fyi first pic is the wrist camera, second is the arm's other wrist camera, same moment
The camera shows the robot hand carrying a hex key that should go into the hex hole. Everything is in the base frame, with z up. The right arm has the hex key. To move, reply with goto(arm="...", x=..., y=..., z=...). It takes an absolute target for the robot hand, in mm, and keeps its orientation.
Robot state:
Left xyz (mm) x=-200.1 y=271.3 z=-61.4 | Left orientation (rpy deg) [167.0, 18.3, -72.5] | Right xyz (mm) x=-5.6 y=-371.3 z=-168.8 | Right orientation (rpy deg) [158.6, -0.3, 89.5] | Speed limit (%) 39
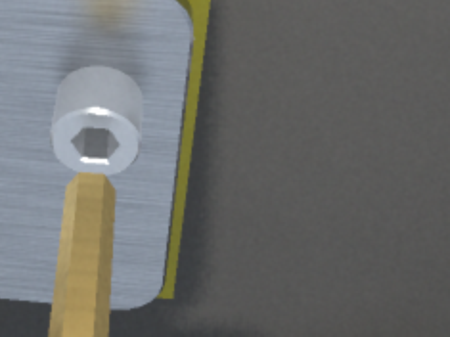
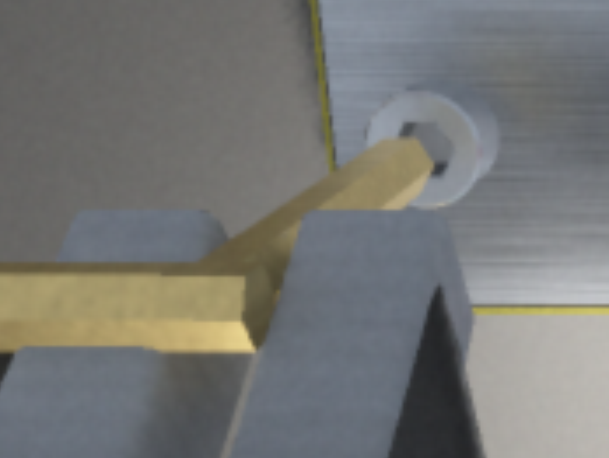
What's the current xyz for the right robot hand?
x=-5.6 y=-371.3 z=-168.8

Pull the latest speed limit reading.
39%

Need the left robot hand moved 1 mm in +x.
goto(arm="left", x=-199.1, y=271.3, z=-61.4)
